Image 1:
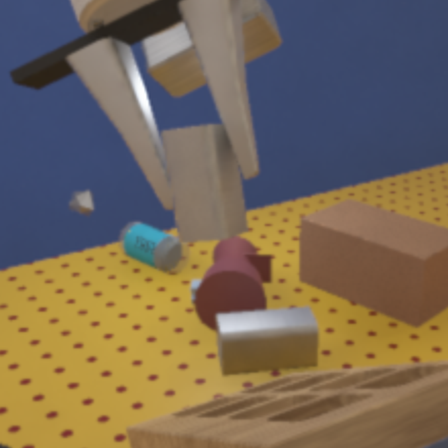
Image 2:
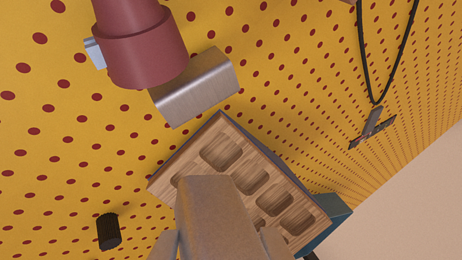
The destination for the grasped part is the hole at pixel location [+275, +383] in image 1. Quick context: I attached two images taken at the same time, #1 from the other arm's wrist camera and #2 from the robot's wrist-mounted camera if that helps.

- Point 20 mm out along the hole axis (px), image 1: (263, 337)
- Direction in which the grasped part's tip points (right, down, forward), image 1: [0.12, 0.97, 0.23]
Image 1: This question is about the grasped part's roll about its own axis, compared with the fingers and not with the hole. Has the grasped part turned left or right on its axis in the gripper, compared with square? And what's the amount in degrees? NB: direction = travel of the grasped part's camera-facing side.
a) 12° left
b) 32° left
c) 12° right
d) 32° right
a
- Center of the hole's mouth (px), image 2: (221, 152)
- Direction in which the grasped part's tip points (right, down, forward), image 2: [-0.29, -0.48, 0.83]
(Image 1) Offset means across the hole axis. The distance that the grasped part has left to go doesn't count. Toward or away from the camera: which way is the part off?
Away from the camera
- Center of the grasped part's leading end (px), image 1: (214, 236)
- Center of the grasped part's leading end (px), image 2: (203, 196)
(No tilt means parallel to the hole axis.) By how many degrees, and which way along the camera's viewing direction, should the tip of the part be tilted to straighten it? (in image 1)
14° toward the camera
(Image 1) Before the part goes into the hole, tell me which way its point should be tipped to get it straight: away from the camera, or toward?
Toward
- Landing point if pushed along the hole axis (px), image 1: (254, 386)
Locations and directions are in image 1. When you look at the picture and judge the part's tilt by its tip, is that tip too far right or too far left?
The tip is too far left.
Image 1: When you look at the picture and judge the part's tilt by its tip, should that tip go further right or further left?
The tip should go further right.
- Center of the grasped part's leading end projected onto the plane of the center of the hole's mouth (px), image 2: (202, 141)
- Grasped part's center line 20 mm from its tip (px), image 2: (213, 232)
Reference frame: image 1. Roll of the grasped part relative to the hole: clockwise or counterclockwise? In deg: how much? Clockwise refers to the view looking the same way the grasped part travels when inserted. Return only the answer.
36° counterclockwise
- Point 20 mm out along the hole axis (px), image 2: (223, 165)
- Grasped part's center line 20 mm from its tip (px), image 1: (207, 190)
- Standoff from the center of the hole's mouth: 68.0 mm
